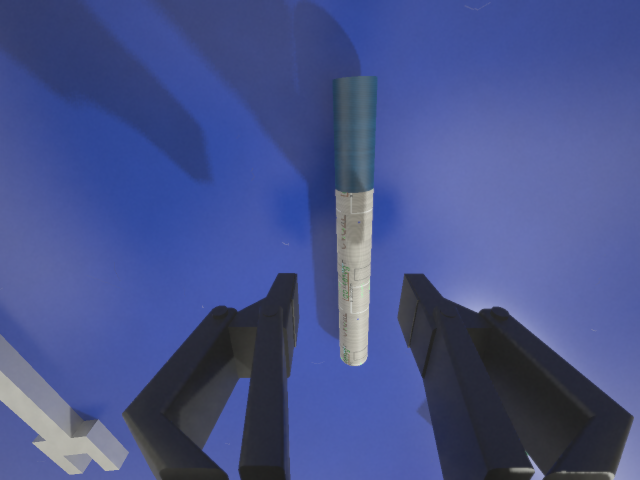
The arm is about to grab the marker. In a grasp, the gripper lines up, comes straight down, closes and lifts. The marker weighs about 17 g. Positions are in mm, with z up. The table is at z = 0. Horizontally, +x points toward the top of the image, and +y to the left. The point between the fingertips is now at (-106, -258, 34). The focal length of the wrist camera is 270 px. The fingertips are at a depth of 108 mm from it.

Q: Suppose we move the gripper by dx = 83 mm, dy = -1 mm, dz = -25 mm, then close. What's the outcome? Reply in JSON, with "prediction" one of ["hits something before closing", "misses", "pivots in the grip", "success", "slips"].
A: {"prediction": "success"}

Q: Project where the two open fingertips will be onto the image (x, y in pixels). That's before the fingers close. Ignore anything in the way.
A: (297, 60) and (414, 59)

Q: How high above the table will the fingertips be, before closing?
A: 8 mm

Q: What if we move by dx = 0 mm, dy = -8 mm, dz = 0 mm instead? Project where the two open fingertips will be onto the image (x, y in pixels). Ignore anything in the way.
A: (317, 296) and (419, 296)

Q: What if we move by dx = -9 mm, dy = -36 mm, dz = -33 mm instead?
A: (372, 272) and (450, 272)

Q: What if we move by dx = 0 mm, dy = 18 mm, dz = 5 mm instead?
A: (250, 303) and (355, 304)

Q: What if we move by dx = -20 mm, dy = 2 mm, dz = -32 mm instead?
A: (300, 289) and (376, 289)
